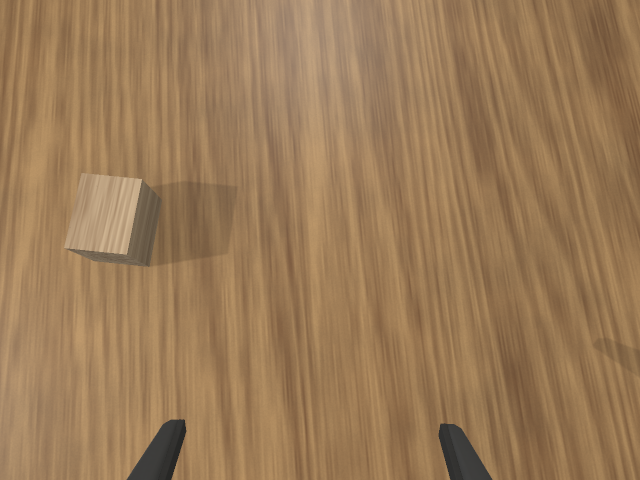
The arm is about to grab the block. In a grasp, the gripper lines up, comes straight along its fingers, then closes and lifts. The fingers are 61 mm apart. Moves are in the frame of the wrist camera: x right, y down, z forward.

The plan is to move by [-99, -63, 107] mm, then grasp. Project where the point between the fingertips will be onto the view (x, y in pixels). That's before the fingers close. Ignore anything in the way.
[101, 201]

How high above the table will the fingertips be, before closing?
33 mm

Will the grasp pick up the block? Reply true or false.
false

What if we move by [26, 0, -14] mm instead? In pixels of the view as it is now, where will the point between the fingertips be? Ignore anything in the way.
[433, 452]

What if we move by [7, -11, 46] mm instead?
[335, 340]

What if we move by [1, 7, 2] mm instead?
[315, 450]

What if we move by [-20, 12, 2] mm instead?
[231, 472]

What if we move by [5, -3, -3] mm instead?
[334, 420]

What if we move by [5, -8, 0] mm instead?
[334, 391]
